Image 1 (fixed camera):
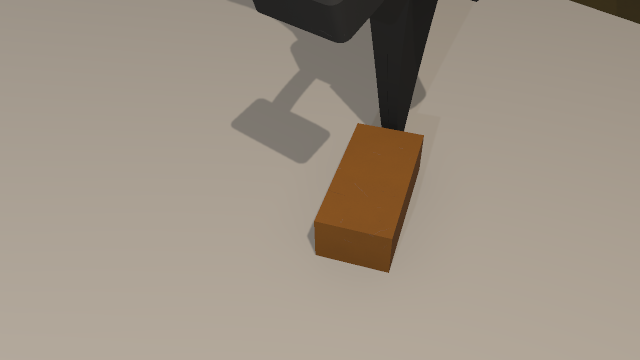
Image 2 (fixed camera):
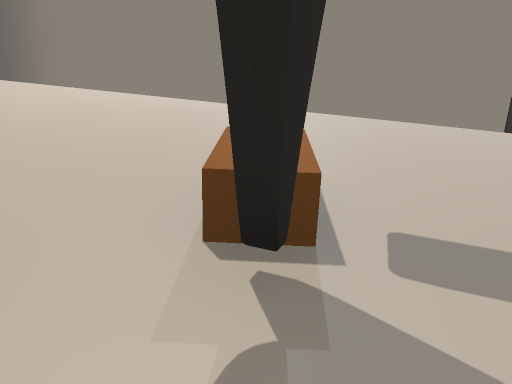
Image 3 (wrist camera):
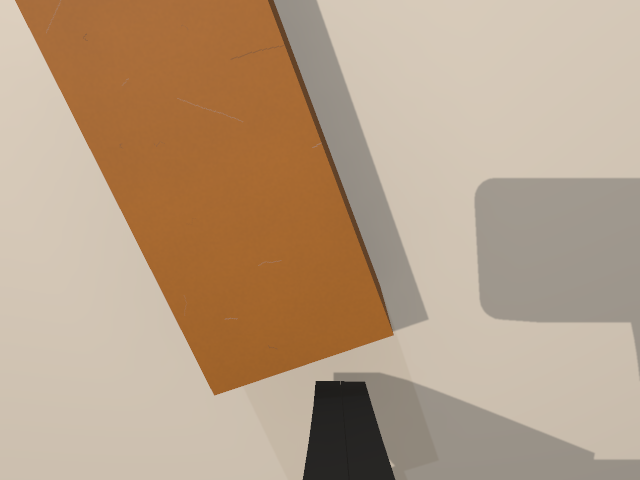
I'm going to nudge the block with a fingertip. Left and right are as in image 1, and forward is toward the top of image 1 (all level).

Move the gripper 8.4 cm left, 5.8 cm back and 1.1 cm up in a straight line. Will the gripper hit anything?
Yes
